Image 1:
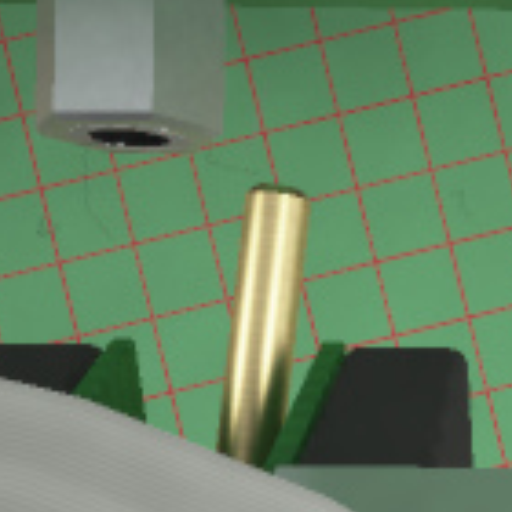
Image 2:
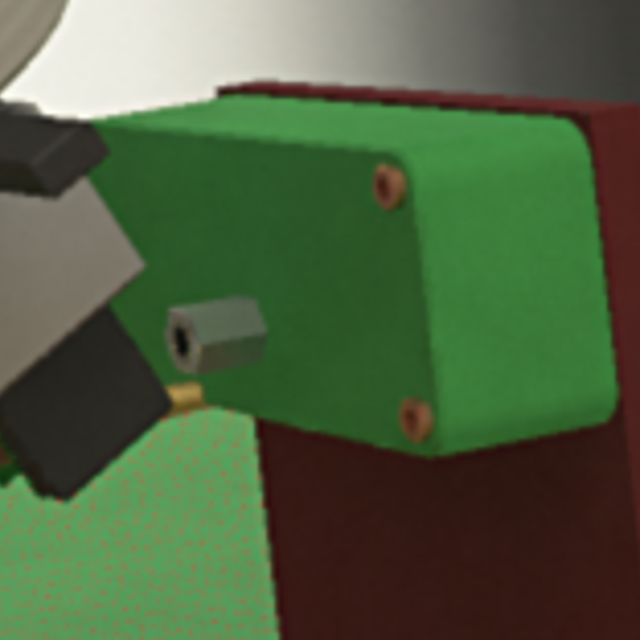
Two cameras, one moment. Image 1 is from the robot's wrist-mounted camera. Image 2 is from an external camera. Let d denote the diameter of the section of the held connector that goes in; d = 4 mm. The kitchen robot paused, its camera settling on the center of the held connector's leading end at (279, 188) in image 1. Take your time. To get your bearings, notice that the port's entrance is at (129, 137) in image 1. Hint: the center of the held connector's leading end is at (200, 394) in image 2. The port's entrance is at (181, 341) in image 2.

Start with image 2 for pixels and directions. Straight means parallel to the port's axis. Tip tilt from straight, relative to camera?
6° toward the camera.
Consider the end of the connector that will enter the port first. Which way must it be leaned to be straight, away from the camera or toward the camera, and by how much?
Away from the camera, 6°
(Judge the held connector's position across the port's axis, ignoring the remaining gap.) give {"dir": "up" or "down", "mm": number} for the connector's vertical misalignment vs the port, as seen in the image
{"dir": "down", "mm": 8.0}
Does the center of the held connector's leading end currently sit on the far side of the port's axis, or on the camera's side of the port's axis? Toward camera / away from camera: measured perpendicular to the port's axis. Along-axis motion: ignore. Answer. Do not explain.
camera's side
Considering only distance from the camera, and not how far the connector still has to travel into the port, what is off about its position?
It is too close to the camera
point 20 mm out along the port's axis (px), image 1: (124, 482)
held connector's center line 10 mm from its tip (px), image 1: (261, 349)
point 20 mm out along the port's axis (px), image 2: (60, 364)
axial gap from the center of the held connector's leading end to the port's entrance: 1.6 mm
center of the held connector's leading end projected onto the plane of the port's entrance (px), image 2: (209, 392)
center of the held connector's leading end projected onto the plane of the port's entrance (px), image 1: (280, 163)
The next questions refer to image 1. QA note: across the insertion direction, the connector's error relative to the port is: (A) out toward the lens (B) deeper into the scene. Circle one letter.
B
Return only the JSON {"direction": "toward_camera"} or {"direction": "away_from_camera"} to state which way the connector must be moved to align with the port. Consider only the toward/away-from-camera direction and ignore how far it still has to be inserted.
{"direction": "toward_camera"}
